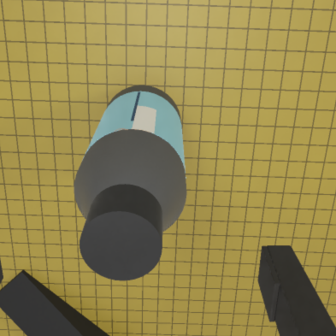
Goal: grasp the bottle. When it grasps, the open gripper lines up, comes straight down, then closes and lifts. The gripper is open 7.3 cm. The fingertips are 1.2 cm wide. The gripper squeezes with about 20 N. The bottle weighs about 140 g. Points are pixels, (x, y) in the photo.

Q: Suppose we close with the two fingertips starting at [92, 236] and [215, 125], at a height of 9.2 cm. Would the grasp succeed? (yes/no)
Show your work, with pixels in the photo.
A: Way in: clear.
The fingers overlap it by 3.9 cm from their tips.
Width at the pads: 4.5 cm
Once gripped, the pads press on it about 30° from head-on.
Weight: about 140 g
Center of mass: [136, 159], 0.3 cm horizontally from the middle of where it's gripped
The pads can hold that.
Answer: yes
